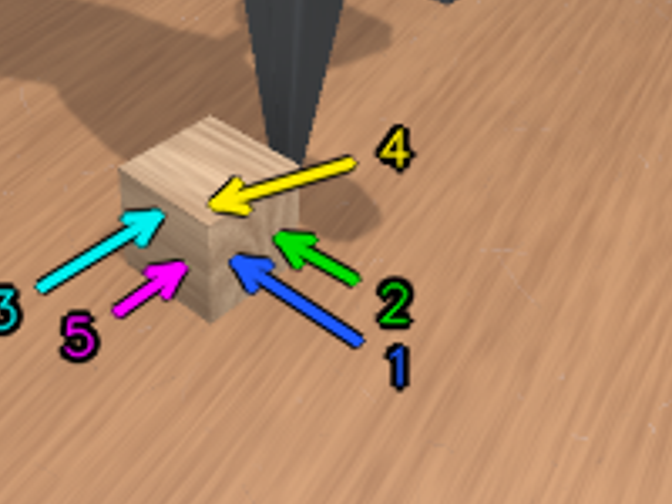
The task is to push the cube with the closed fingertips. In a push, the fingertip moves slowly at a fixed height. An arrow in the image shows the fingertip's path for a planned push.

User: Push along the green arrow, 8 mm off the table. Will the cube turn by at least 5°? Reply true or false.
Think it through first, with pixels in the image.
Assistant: The push goes from (353, 279) to (281, 238).
In the image, it goes mostly left.
The center of mass is at (210, 216). Projected to the push's height, it's at (210, 245).
The push's line passes above the center of mass.
Pushing left, above the center of mass, turns it counterclockwise.
Answer: true
